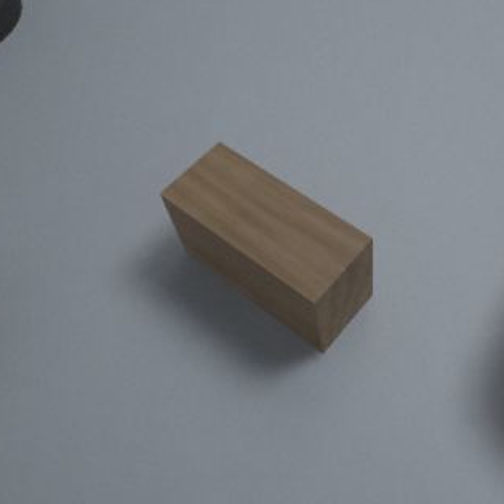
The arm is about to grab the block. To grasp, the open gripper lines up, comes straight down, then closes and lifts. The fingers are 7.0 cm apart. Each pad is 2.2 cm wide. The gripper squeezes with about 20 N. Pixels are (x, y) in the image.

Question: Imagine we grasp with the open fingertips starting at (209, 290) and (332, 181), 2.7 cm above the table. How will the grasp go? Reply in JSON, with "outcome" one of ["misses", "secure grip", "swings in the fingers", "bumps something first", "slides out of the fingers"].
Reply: {"outcome": "secure grip"}
